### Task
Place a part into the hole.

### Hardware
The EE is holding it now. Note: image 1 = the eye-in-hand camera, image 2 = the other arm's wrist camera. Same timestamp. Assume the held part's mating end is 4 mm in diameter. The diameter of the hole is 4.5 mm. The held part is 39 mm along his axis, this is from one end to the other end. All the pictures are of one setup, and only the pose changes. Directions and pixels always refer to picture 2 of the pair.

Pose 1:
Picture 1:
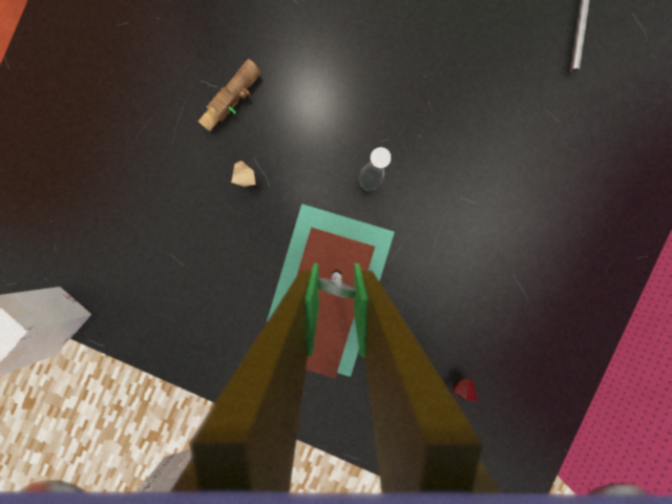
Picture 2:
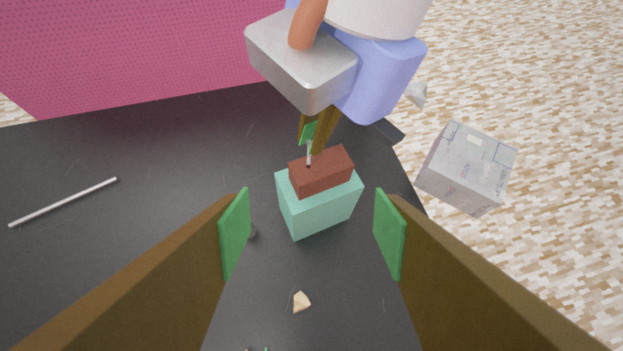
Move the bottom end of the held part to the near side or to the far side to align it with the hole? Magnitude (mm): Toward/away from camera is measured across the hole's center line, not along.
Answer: 0 mm

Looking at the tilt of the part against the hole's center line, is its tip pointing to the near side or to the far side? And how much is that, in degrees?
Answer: 0°

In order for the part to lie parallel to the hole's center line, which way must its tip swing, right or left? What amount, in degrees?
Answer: 0°

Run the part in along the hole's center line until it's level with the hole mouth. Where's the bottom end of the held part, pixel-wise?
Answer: (308, 166)

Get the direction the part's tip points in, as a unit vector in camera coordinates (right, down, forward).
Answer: [-0.04, 0.48, 0.88]

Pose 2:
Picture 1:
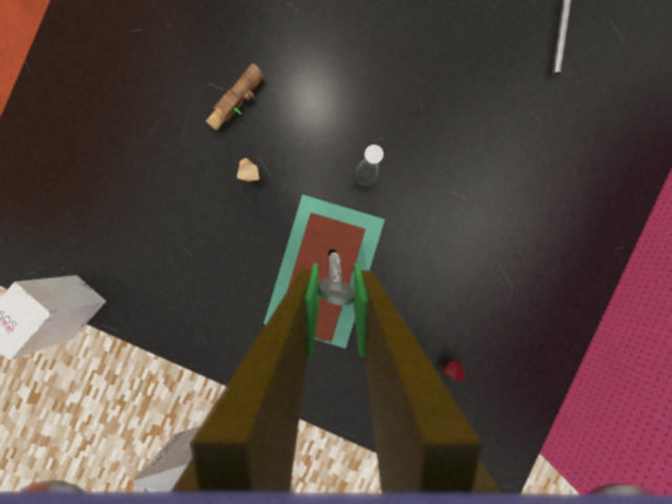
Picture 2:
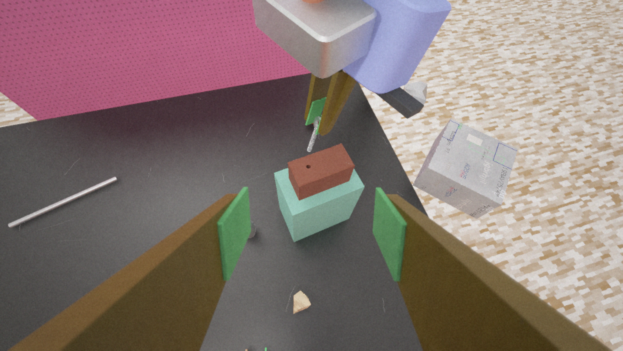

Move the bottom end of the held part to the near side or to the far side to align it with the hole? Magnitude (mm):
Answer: 2 mm to the near side

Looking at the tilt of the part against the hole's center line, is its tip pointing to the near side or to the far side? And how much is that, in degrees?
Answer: 13° to the near side

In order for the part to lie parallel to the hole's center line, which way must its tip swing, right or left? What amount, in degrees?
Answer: 12° right

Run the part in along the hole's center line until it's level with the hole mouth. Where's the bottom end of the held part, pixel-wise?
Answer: (308, 165)

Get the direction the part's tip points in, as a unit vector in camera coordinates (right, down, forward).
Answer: [-0.25, 0.64, 0.73]
